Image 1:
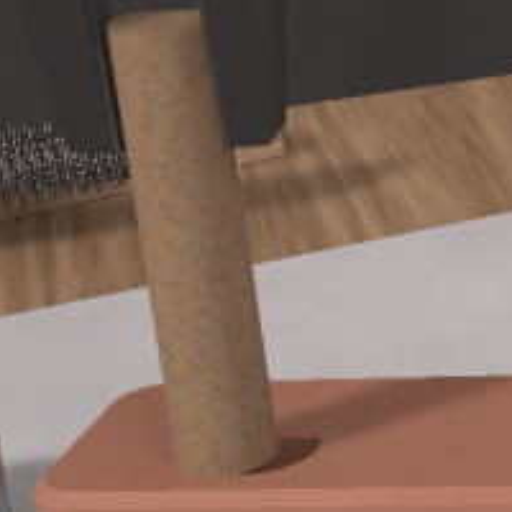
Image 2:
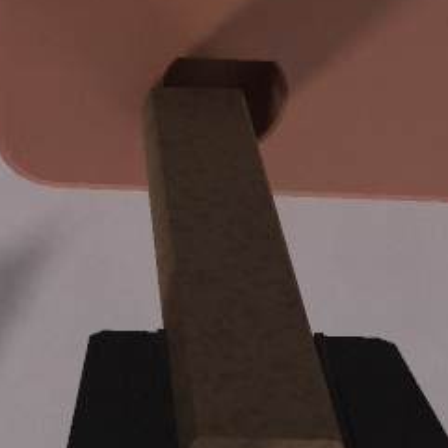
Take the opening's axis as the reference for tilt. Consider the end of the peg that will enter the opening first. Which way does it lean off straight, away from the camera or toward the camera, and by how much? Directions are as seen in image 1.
Away from the camera, 3°

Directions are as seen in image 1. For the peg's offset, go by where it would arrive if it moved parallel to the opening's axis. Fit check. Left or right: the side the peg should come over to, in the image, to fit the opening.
Right

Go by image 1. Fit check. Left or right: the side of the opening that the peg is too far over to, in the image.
Left

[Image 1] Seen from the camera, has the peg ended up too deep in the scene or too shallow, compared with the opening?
Too shallow
